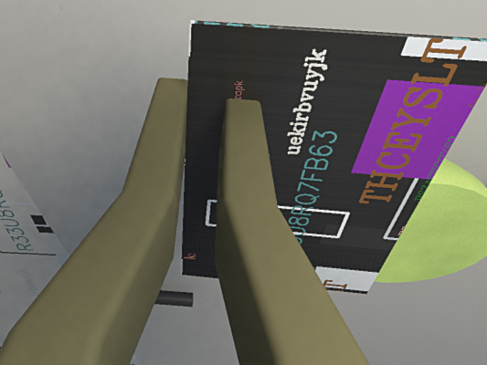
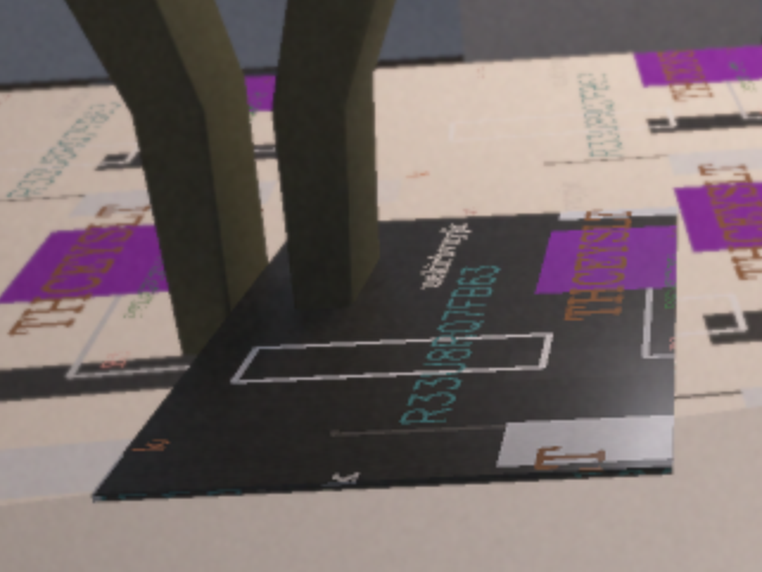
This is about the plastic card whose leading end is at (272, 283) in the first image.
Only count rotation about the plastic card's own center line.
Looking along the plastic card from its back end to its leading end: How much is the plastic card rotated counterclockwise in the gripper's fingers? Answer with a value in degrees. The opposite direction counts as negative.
0
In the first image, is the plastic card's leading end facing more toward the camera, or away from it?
Away
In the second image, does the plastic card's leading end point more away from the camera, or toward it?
Toward
